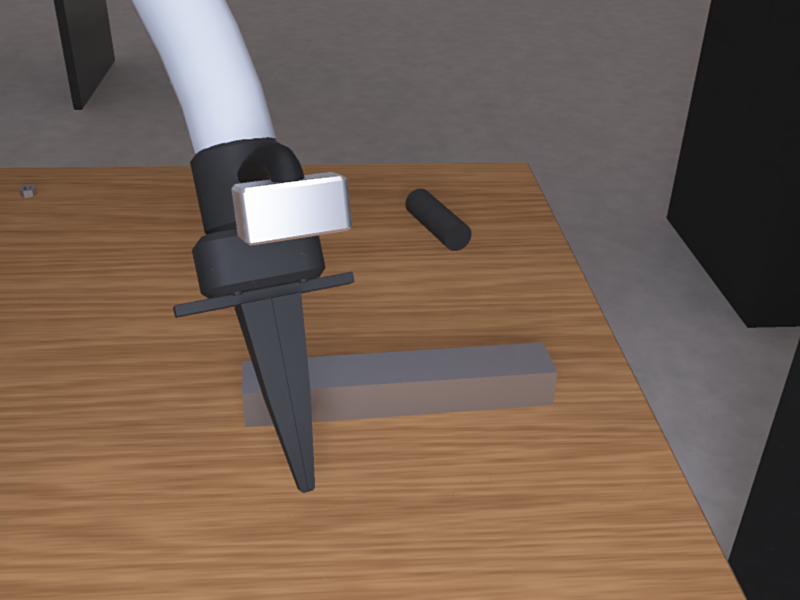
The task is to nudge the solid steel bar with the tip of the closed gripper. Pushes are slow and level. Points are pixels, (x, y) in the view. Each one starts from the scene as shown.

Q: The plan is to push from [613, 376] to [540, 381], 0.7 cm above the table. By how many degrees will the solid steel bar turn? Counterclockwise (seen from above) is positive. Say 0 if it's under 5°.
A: 0

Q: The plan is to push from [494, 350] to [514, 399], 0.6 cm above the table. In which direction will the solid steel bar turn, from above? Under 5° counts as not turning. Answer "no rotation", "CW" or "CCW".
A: CW

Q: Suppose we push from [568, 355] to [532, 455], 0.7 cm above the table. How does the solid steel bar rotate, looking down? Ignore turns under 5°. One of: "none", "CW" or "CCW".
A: CW

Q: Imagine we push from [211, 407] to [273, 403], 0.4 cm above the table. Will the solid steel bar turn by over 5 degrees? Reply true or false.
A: false

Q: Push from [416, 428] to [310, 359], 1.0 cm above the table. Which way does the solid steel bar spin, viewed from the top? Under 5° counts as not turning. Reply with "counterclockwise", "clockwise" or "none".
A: clockwise

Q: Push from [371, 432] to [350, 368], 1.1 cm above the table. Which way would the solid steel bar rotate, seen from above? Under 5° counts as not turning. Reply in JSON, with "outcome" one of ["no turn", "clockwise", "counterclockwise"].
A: {"outcome": "clockwise"}

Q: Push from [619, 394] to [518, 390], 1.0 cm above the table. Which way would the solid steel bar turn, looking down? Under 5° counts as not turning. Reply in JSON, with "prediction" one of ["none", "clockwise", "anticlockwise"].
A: {"prediction": "none"}
